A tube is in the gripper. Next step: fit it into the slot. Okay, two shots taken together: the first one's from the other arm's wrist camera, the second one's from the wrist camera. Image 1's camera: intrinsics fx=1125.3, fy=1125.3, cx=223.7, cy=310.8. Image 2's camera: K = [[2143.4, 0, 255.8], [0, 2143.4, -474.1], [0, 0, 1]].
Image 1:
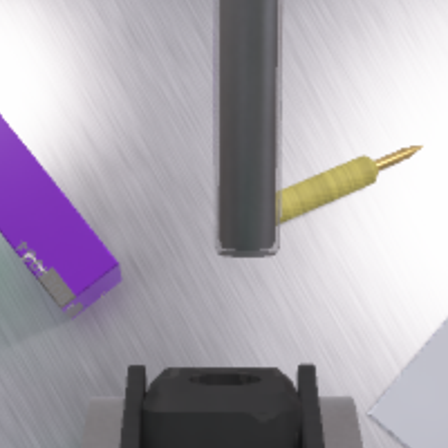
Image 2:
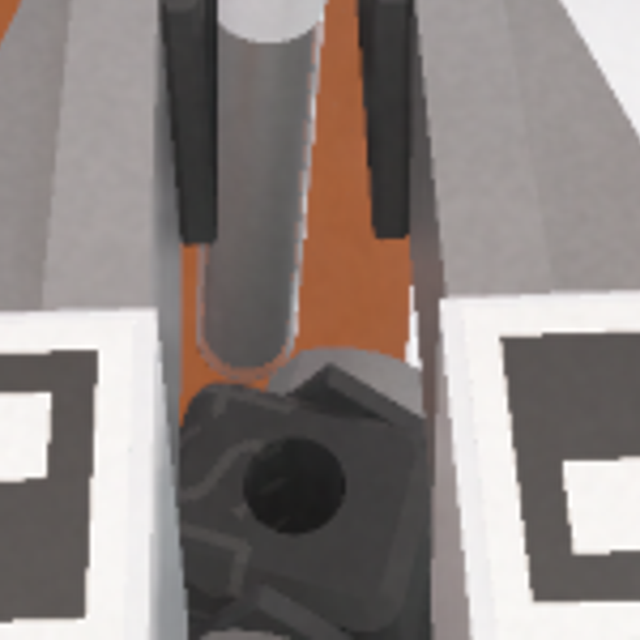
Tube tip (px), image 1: [247, 253]
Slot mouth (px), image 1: [225, 379]
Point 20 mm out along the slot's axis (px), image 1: [224, 219]
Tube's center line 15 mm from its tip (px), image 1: [247, 135]
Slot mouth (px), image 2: [294, 484]
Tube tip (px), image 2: [244, 340]
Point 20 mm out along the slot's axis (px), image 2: [288, 353]
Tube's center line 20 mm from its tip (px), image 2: [254, 197]
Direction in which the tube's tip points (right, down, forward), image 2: [-0.04, 0.80, 0.60]
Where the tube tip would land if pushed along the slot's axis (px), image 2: [251, 440]
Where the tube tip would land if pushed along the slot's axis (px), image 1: [247, 373]

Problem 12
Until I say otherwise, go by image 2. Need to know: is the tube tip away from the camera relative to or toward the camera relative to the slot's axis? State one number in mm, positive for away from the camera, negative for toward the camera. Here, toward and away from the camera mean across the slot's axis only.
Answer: 4.4

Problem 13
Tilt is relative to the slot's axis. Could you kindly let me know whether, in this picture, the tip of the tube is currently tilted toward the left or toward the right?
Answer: The tip is tilted toward the left.

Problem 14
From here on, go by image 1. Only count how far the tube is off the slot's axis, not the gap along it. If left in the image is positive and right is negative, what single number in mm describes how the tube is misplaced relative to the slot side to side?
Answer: -2.8 mm

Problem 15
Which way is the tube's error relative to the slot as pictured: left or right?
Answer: Right
